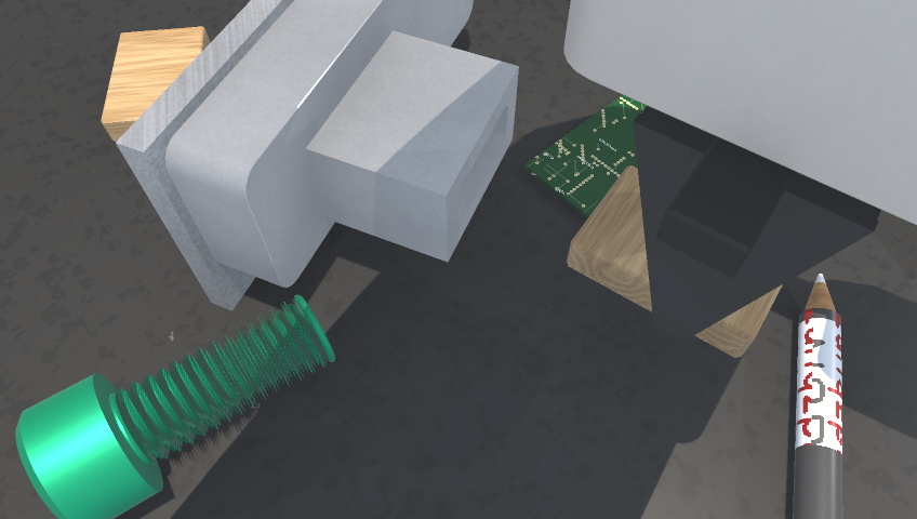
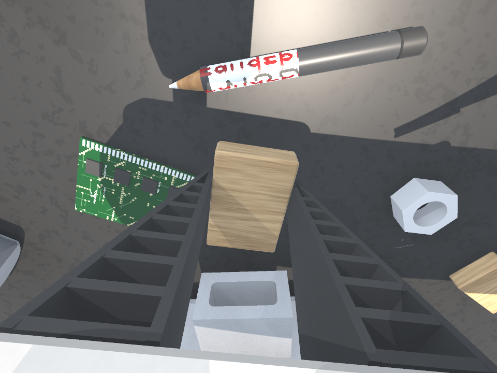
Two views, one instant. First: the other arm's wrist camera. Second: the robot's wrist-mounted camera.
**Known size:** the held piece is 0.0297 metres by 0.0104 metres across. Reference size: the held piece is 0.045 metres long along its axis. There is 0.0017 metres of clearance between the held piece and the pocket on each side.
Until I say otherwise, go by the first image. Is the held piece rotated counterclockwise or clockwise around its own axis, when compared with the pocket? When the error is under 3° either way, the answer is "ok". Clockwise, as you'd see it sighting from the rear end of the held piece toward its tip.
ok
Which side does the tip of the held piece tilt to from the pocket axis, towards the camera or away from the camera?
Away
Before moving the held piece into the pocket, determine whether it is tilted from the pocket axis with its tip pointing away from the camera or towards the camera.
Away
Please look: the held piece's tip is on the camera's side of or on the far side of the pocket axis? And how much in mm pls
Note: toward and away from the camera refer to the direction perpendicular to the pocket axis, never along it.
2 mm to the far side
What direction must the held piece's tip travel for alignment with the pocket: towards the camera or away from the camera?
Towards
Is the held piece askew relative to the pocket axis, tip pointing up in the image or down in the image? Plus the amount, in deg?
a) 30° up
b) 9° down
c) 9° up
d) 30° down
c
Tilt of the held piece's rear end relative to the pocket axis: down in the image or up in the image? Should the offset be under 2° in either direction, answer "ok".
Down
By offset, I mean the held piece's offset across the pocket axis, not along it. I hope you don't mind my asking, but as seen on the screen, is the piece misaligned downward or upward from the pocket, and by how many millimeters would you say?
Downward, 3 mm
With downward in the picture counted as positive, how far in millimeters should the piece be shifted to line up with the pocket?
-3 mm
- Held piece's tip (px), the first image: (597, 213)
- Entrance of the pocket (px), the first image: (483, 163)
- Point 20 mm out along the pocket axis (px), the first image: (558, 187)
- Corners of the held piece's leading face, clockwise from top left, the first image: (626, 166), (620, 188), (566, 261), (571, 241)
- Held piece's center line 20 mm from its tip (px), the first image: (671, 251)
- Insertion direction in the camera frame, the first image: [-0.92, -0.33, 0.22]
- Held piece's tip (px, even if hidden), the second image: (240, 241)
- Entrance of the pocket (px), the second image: (243, 293)
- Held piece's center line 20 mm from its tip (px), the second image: (247, 206)
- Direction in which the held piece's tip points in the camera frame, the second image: [-0.15, 0.84, 0.52]
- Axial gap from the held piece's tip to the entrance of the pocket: 31 mm
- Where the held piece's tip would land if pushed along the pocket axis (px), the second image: (245, 286)
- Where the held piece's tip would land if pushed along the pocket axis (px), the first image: (481, 175)
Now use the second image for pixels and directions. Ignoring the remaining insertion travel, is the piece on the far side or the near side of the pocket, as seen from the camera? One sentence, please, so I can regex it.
It is on the far side.
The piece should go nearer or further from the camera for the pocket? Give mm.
Nearer, 4 mm.
